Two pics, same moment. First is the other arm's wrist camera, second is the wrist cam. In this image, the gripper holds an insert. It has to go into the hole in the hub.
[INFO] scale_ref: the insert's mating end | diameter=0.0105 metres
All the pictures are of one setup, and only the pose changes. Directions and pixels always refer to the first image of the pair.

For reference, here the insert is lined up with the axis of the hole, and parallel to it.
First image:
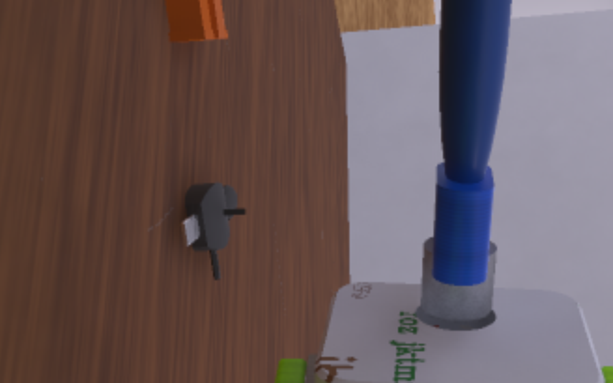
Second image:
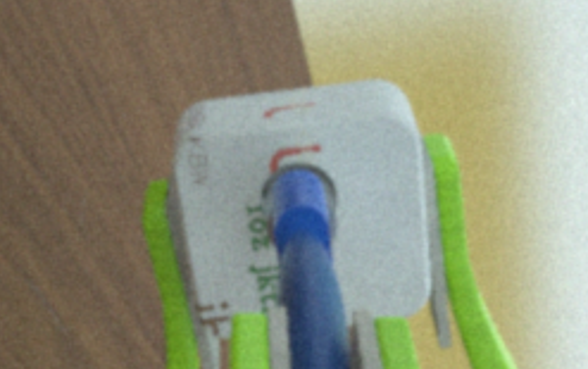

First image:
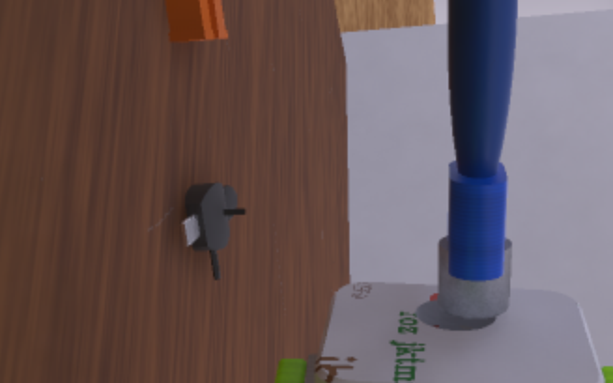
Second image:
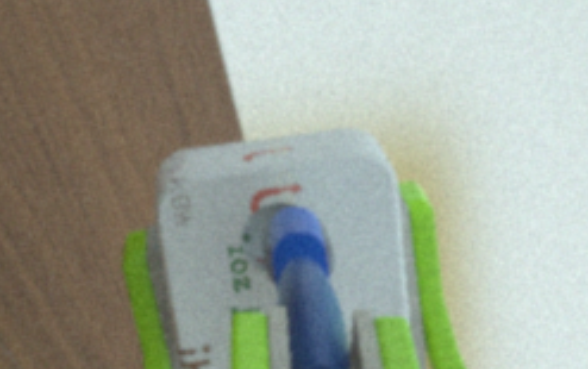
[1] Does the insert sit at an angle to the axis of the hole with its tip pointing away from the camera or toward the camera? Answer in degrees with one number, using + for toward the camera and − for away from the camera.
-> 2

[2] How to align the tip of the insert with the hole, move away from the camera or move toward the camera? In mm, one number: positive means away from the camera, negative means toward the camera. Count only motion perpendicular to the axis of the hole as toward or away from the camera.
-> 0.3

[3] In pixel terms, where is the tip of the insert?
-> x=473, y=306

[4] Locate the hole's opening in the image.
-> x=455, y=314

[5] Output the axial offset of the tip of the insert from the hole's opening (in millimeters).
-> 1.5 mm

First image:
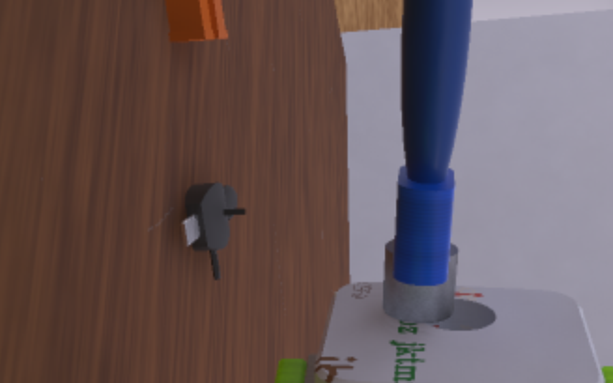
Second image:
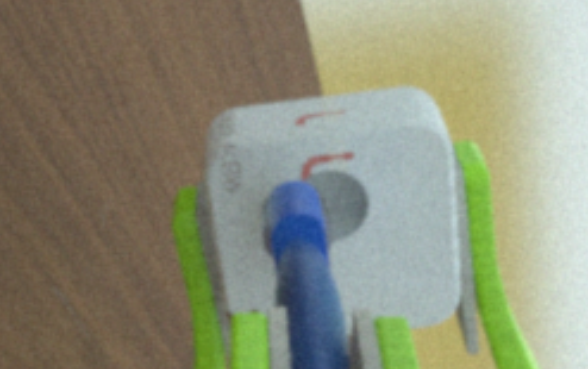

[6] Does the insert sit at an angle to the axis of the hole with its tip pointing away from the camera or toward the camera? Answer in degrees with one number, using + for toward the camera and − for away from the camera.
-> 2

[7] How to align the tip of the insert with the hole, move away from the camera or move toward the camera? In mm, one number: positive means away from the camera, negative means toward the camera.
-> 0.3

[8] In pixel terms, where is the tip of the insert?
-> x=417, y=310

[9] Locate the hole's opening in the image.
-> x=455, y=314

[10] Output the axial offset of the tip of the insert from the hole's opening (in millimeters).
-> 0.4 mm

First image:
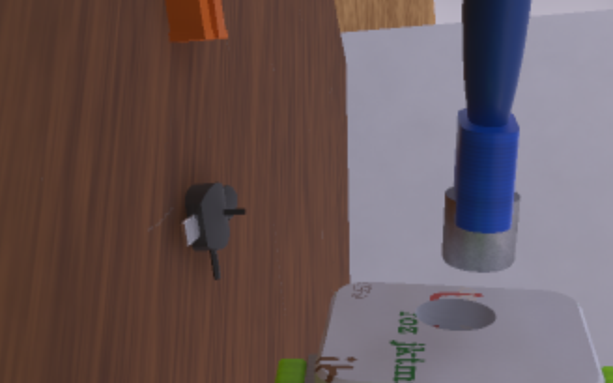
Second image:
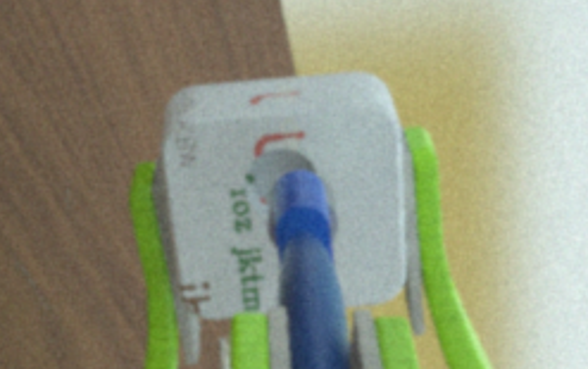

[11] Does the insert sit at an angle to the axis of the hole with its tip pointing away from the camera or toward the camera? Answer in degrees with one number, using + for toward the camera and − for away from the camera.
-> 0

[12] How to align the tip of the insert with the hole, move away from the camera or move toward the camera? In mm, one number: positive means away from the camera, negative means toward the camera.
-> -0.5

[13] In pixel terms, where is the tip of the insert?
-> x=478, y=260

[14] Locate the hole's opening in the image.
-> x=455, y=314

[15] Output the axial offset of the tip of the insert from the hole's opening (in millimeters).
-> 8.4 mm

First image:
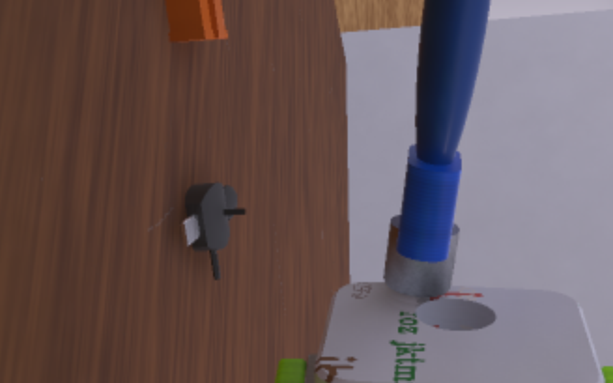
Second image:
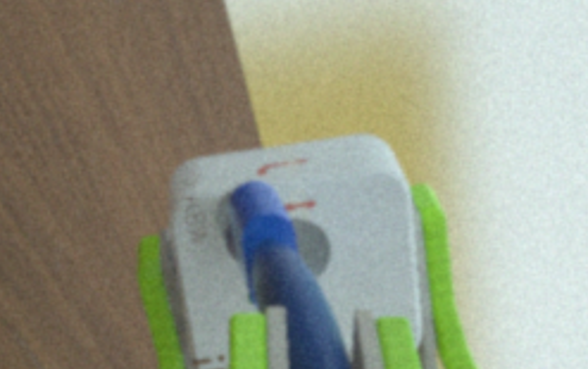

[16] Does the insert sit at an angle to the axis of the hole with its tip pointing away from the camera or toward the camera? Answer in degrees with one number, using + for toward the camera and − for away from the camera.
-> 1

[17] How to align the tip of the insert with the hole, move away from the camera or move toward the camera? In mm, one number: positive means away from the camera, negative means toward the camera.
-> -8.2

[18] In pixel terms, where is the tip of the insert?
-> x=416, y=284

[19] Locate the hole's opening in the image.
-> x=455, y=314

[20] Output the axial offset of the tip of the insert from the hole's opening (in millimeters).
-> 1.1 mm

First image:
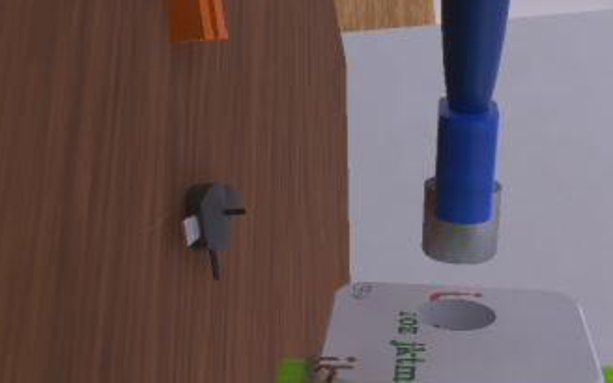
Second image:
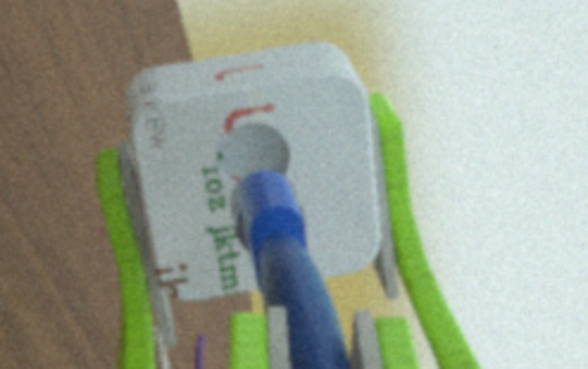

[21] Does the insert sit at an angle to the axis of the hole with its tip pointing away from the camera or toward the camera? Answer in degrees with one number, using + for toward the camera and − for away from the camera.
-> 0

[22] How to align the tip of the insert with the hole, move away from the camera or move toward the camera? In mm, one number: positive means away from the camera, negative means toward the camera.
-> 2.7

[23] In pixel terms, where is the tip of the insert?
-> x=458, y=252

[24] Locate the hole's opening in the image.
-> x=455, y=314

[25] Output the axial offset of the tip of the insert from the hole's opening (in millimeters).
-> 10.5 mm
